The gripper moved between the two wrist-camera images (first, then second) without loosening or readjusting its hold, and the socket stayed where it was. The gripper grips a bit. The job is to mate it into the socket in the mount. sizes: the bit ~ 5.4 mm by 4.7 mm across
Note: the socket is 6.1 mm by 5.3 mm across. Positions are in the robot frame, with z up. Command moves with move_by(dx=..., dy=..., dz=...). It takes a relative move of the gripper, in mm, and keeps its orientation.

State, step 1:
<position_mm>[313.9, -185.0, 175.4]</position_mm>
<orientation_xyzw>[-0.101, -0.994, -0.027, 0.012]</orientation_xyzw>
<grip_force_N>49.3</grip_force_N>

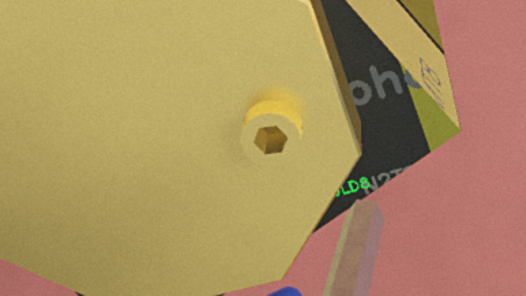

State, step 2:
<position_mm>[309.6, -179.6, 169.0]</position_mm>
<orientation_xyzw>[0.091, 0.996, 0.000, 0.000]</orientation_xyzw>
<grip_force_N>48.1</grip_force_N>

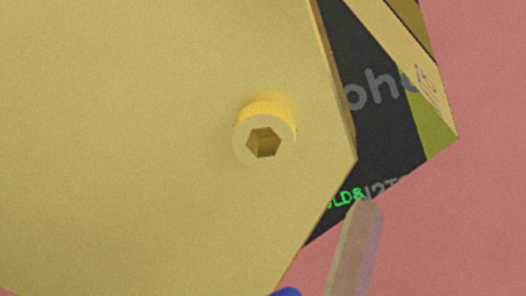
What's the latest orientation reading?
[0.091, 0.996, 0.000, 0.000]
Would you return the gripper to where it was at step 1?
move_by(dx=4.3, dy=-5.4, dz=6.4)
